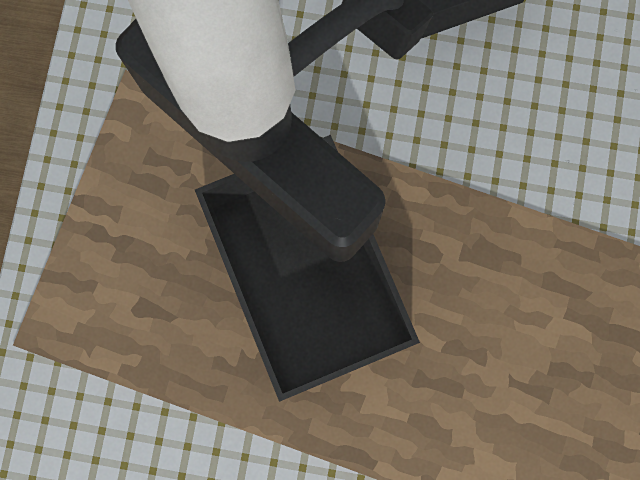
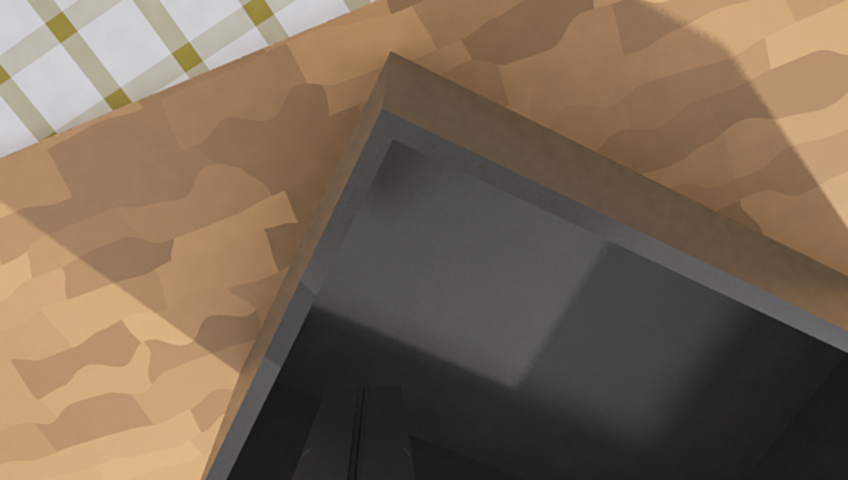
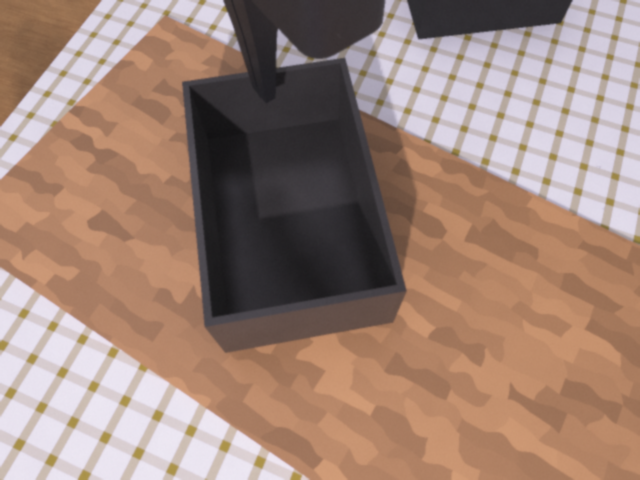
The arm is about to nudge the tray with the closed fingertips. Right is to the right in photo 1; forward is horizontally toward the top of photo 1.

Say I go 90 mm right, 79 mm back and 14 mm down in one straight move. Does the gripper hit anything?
Yes.
